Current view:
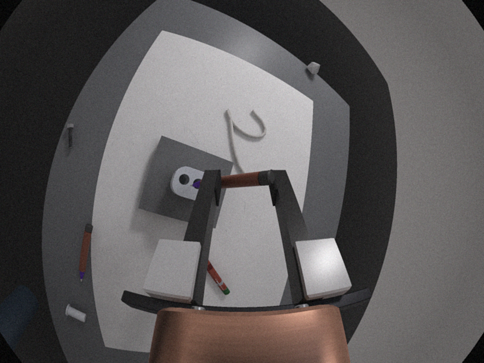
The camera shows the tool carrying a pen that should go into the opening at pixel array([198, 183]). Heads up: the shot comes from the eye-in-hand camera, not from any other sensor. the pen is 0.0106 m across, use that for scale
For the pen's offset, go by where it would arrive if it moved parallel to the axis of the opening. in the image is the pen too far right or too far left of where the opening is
too far left
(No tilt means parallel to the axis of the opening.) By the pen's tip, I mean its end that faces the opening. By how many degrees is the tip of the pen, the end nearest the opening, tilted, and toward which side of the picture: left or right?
28° to the left
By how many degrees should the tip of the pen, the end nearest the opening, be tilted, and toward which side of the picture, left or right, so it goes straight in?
28° to the right
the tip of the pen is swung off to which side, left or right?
left
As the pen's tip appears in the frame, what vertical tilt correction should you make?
Tip tilted up
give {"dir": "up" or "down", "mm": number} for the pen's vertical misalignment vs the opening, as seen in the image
{"dir": "down", "mm": 1.6}
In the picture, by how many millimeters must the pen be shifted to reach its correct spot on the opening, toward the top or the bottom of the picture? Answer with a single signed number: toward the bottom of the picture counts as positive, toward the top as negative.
-1.6 mm
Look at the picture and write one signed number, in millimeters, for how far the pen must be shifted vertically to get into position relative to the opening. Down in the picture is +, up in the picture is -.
-1.6 mm
